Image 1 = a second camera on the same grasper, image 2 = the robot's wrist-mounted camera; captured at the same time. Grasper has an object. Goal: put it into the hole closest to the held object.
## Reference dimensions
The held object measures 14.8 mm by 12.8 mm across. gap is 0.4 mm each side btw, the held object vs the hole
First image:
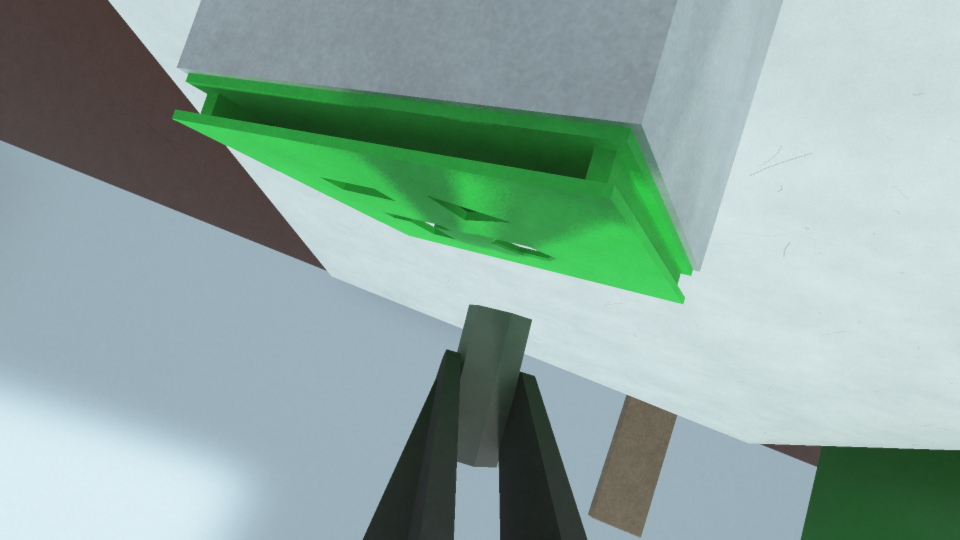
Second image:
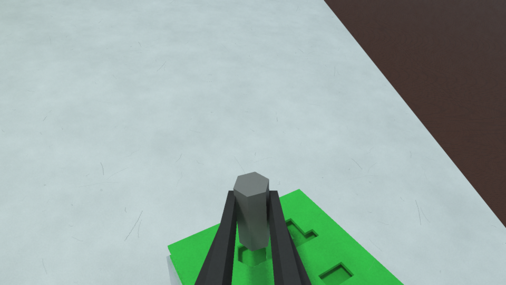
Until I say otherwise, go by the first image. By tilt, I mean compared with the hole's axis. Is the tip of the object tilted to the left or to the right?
The tip is tilted to the left.
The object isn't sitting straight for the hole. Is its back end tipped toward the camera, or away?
Toward
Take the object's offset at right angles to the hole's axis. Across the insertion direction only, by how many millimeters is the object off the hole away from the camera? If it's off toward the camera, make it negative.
-3.9 mm
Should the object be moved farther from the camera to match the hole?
Yes
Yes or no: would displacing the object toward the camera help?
No
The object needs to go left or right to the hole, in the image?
Right
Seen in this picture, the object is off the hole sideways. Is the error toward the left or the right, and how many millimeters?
Toward the left, 0.9 mm
